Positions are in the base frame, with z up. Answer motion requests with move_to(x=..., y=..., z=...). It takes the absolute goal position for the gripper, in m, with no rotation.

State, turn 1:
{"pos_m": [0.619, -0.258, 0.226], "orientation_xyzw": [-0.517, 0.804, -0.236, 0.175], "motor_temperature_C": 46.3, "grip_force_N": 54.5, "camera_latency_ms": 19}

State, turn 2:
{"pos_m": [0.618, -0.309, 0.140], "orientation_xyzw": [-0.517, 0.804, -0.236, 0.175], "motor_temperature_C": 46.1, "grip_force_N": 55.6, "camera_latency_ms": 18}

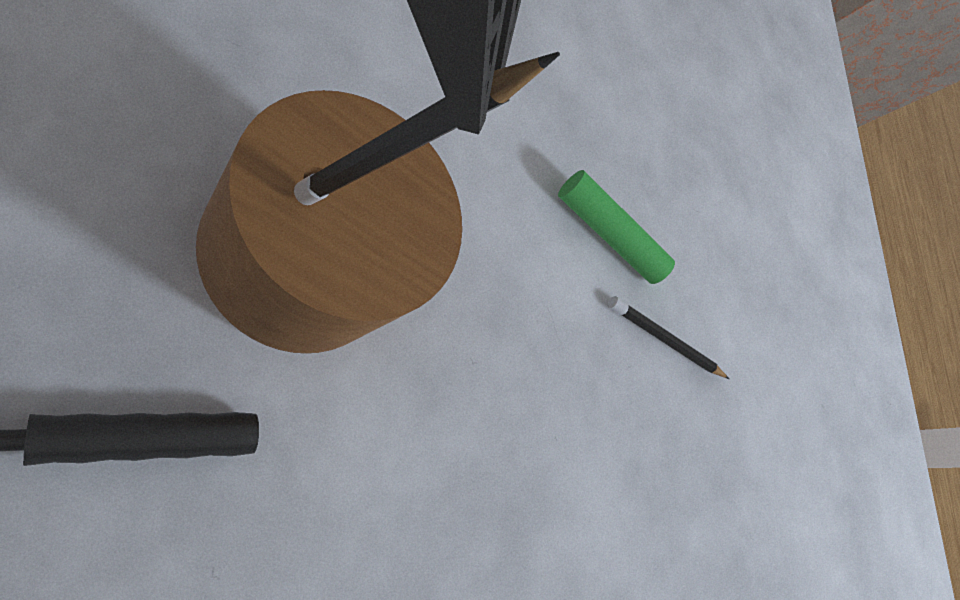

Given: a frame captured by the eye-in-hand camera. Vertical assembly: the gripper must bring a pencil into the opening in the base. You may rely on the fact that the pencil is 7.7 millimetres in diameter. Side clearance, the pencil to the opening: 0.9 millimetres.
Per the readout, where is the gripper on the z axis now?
0.140
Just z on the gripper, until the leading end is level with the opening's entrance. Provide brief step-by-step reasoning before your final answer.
Now at [0.618, -0.309, 0.140]
Move by [0.000, 0.000, -0.003]
x: 0.618 + 0.000 = 0.618
y: -0.309 + 0.000 = -0.309
z: 0.140 - 0.003 = 0.137
Answer: move_to(x=0.618, y=-0.309, z=0.137)
